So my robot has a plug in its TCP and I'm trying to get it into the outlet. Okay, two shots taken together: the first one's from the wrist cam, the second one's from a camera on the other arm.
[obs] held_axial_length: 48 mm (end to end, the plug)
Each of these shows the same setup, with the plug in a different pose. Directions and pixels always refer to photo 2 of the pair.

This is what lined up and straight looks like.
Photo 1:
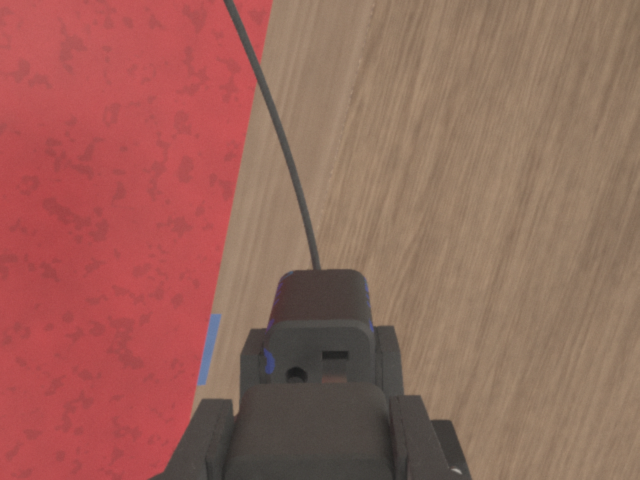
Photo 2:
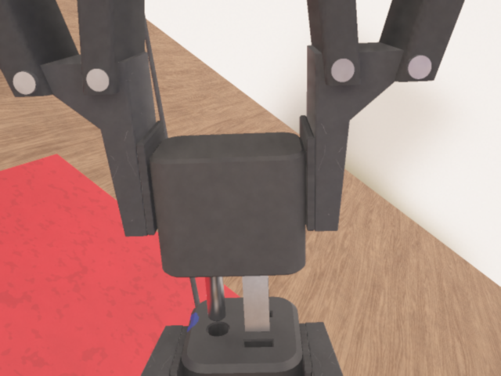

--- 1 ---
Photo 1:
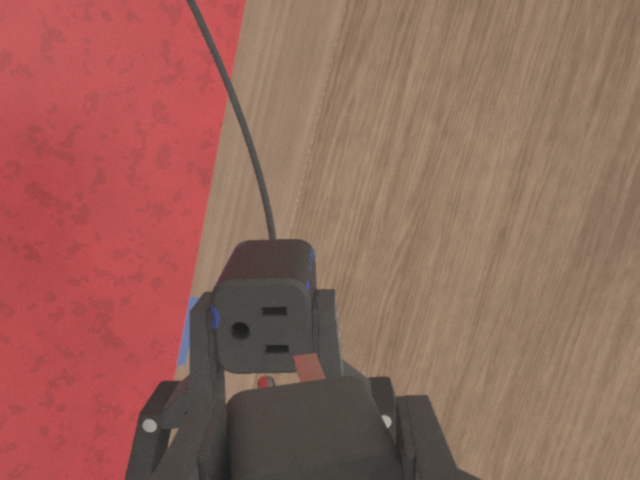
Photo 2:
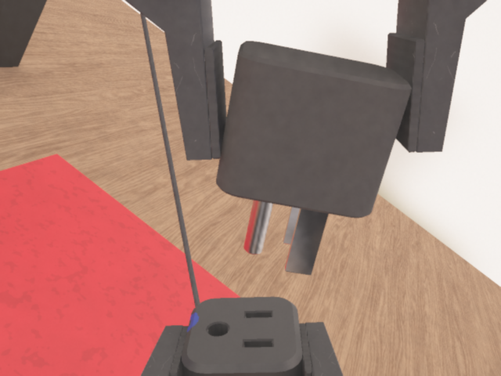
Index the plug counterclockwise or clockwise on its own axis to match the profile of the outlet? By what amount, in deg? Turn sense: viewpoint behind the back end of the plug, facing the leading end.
0.0°
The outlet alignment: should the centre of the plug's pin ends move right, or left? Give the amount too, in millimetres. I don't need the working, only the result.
left, 10.3 mm
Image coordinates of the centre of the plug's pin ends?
(275, 254)
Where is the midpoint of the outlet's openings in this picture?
(239, 328)
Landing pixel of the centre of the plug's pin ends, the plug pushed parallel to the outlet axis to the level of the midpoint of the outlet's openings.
(278, 335)
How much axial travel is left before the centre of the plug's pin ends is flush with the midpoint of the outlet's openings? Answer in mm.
24.2 mm

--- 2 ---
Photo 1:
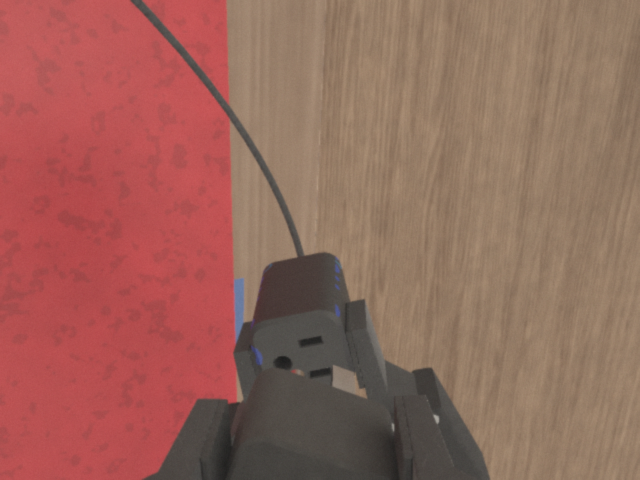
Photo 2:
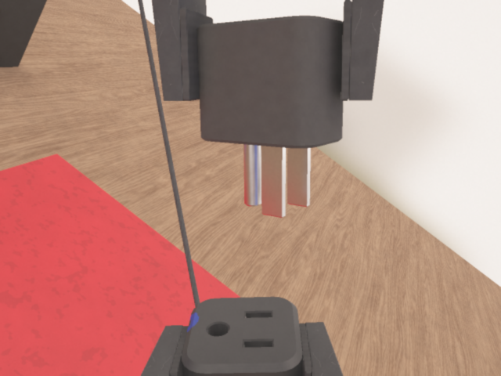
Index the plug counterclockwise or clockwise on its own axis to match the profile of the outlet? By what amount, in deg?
counterclockwise, 34.1°
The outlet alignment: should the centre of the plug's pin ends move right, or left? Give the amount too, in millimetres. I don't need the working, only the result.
left, 9.9 mm
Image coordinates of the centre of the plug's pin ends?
(270, 207)
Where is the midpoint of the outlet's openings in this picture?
(239, 328)
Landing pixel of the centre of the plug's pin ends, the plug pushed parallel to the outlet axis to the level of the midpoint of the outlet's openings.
(273, 301)
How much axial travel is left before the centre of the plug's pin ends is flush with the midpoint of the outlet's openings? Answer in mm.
30.2 mm
